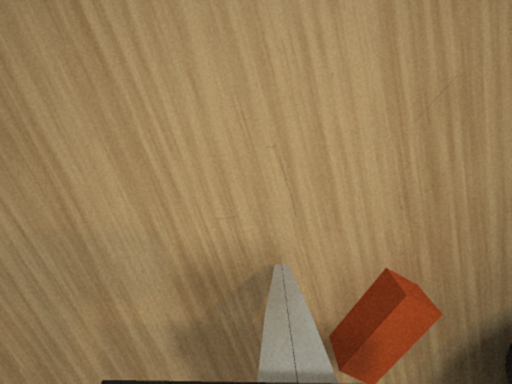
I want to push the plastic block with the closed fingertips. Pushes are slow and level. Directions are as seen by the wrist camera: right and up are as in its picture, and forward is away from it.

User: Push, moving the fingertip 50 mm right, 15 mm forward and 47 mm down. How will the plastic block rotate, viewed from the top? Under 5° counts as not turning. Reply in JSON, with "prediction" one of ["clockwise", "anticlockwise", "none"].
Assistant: {"prediction": "anticlockwise"}

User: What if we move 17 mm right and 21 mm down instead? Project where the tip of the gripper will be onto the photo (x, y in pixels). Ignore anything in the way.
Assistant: (316, 311)
